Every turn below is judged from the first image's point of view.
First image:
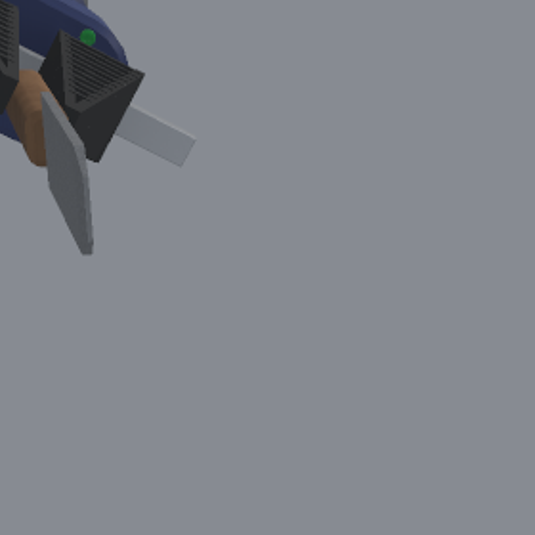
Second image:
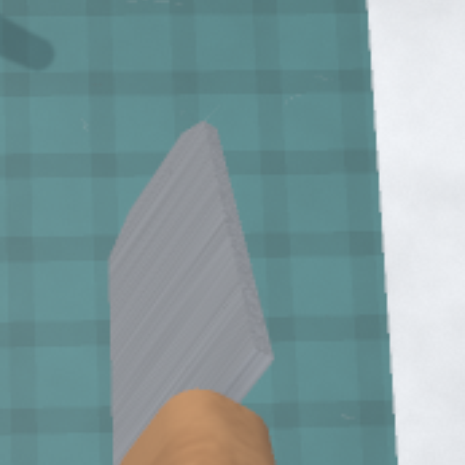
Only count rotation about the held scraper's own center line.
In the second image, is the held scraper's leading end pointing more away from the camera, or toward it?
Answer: Away
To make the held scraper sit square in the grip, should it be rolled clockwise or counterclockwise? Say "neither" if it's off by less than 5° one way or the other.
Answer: Clockwise
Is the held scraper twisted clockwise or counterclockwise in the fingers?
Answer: Counterclockwise
